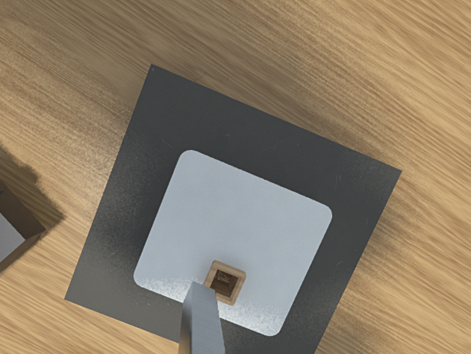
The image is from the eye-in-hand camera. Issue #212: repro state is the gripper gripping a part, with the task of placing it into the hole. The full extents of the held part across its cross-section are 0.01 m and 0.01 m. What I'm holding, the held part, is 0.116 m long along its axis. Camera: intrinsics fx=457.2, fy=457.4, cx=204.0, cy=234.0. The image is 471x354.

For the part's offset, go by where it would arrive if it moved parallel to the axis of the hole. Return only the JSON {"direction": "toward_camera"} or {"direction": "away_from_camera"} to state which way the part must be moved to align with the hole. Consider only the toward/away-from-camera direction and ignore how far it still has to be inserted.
{"direction": "away_from_camera"}

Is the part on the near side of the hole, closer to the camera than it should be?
Yes

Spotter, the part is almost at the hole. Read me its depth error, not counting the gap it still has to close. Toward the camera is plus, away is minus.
+3.7 mm

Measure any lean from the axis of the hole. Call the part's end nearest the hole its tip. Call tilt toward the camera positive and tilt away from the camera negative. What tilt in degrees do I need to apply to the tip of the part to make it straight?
+3°

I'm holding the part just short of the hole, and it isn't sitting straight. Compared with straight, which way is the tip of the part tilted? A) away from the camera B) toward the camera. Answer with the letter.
A

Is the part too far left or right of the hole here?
left

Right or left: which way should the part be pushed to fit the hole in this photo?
It should be pushed to the right.
